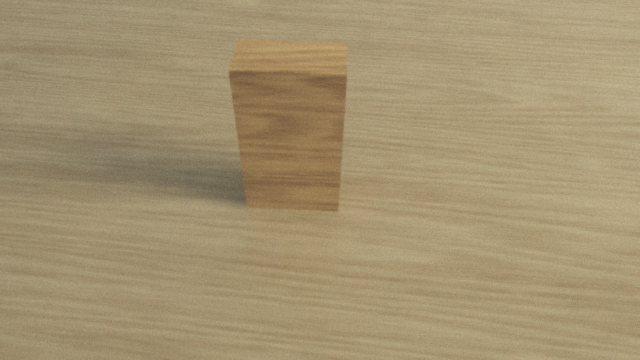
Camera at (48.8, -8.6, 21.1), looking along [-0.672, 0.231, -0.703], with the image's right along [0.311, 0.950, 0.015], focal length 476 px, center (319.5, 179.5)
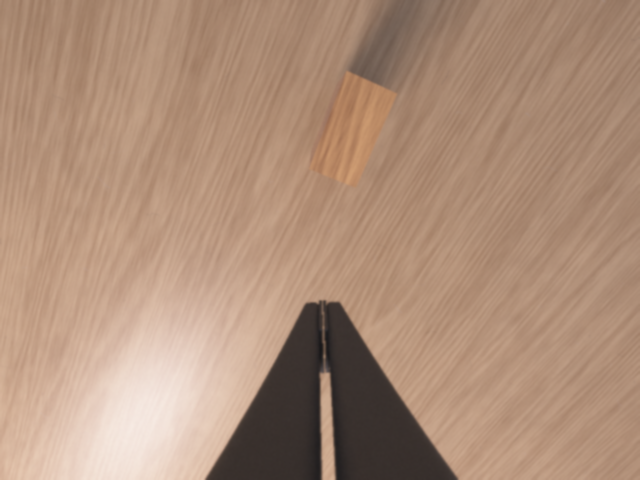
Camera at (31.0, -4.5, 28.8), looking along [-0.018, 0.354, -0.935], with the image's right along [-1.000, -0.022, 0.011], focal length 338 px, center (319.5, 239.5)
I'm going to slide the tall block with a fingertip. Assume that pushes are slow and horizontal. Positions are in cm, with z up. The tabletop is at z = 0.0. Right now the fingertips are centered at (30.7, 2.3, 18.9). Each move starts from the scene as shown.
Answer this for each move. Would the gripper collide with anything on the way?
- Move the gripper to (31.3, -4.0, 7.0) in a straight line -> Yes.
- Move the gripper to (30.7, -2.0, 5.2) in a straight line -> Yes.
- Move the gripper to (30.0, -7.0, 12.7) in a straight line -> No.
